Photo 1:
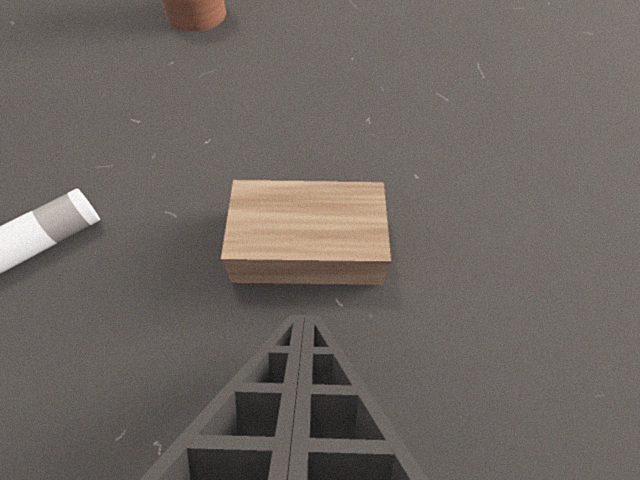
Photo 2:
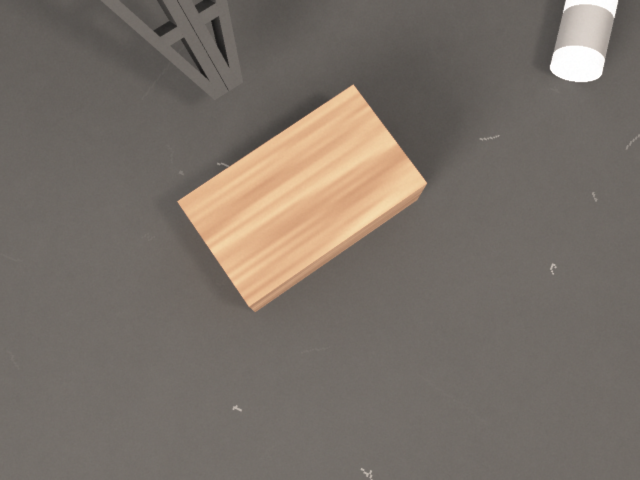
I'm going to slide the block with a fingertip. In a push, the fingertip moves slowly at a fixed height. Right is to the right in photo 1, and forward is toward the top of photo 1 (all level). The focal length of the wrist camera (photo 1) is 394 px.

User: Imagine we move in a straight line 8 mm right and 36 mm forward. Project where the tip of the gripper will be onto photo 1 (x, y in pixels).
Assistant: (326, 240)

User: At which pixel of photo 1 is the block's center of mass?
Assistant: (307, 232)

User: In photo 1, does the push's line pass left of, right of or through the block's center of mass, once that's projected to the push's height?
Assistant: Right of it

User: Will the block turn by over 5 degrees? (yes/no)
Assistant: yes
